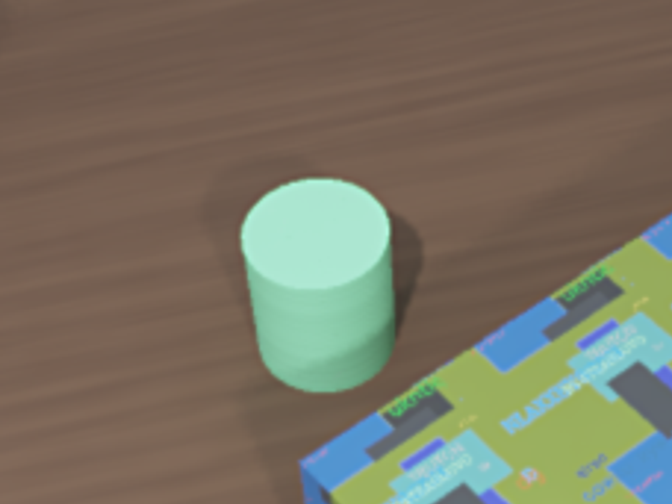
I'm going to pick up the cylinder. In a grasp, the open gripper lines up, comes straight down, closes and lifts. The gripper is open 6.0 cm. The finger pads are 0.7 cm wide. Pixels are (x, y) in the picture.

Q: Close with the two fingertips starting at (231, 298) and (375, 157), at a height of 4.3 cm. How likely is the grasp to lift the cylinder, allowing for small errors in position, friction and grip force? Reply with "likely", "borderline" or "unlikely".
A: borderline
